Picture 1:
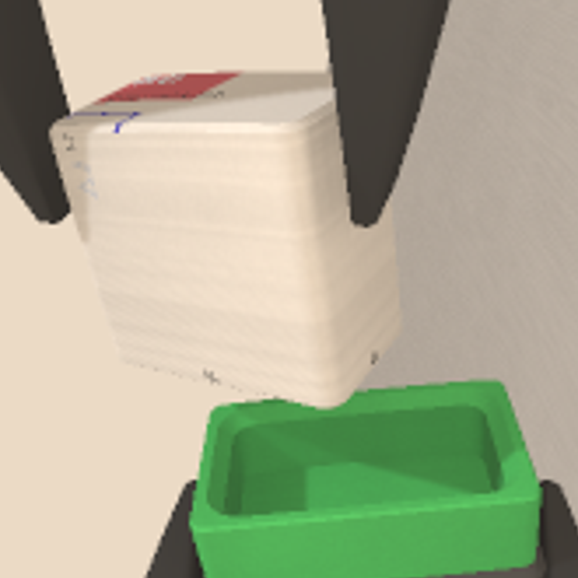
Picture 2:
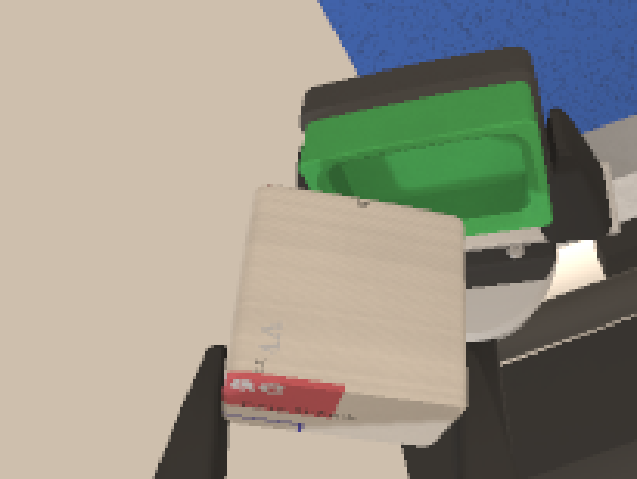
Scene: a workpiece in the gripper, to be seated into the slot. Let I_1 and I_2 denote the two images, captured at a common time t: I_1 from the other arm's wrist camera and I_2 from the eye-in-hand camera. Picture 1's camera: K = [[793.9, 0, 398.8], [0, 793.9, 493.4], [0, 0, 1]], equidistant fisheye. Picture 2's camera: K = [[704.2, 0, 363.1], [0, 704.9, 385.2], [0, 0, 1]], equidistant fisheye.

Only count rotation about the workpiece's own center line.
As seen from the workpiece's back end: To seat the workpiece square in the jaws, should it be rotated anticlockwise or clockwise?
Anticlockwise

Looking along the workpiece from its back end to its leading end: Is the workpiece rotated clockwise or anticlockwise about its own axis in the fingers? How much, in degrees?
Clockwise, 12°

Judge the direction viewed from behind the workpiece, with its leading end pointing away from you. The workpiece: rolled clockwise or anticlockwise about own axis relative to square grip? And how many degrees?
Clockwise, 12°
